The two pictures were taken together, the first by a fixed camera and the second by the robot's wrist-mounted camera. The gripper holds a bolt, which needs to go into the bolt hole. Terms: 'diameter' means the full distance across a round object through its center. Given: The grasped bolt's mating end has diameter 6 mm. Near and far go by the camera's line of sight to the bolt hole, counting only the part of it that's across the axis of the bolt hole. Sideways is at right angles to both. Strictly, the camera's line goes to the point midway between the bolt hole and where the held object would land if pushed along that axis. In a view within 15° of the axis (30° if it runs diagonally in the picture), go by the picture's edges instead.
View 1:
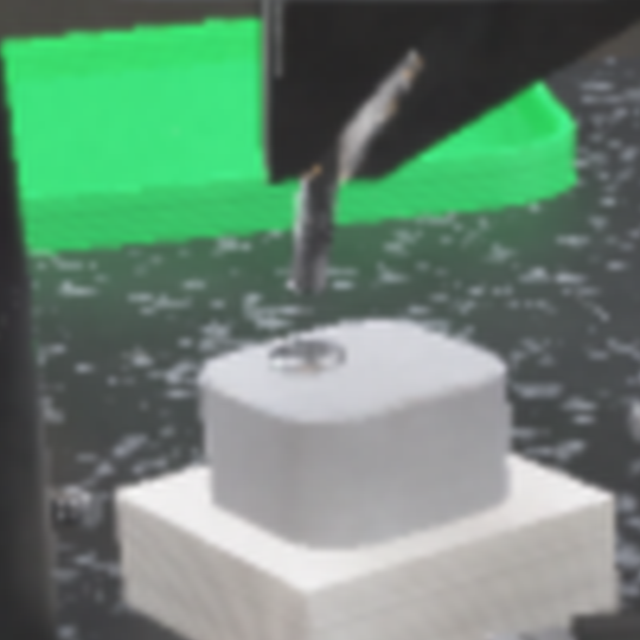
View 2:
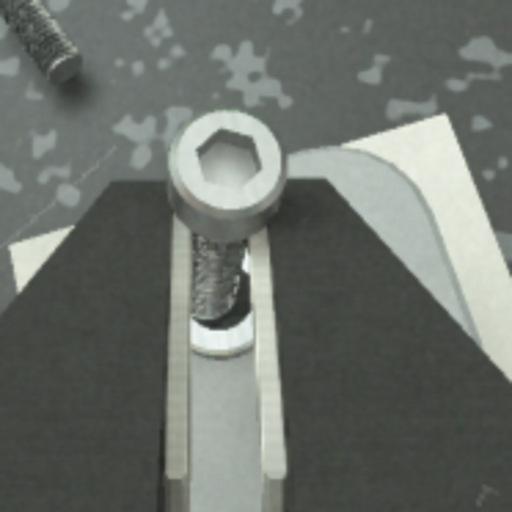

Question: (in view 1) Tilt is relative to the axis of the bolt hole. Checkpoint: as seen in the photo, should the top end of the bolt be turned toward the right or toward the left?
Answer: left
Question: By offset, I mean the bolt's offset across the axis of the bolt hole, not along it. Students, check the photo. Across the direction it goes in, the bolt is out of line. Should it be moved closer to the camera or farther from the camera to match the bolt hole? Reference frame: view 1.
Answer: Farther
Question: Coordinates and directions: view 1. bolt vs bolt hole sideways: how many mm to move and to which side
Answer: 0.8 mm, left
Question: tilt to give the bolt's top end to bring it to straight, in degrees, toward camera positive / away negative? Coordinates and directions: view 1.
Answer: +3°
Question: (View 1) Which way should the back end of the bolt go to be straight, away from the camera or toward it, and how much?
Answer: Toward the camera, 3 degrees.
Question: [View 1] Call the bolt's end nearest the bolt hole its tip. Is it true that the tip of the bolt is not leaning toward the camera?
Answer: No
